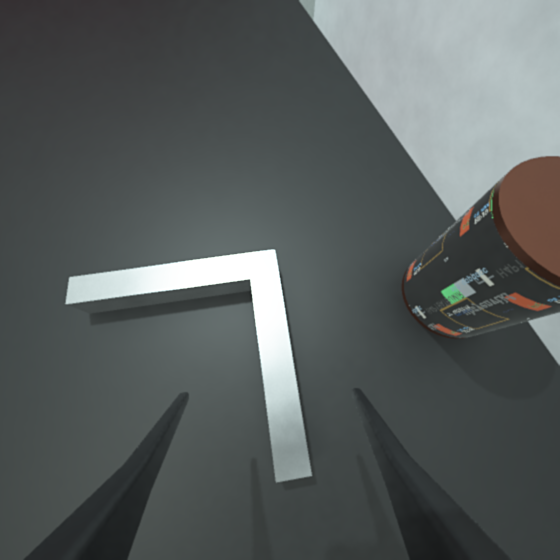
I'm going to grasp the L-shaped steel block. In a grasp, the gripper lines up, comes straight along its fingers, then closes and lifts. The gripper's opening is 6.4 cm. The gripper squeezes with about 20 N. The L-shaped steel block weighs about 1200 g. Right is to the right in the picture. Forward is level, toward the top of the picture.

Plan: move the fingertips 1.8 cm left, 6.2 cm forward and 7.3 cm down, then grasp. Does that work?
No
